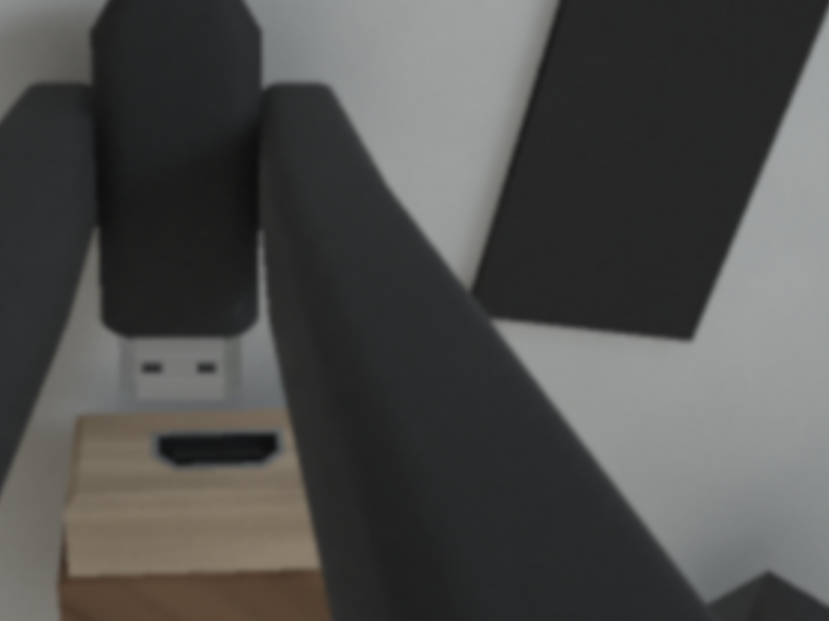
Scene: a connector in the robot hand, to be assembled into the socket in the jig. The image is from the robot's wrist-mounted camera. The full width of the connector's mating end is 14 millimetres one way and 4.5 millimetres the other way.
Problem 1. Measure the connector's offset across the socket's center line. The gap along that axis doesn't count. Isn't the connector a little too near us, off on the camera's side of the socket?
Yes

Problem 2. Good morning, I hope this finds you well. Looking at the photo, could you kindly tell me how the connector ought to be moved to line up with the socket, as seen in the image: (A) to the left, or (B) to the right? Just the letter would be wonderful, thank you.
B

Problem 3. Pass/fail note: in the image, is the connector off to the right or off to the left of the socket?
Off to the left

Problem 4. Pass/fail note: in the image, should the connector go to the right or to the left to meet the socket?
To the right

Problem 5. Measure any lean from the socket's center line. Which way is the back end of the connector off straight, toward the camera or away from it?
Away from the camera, by 7°.

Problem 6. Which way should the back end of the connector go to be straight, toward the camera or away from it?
Toward the camera, by 7°.
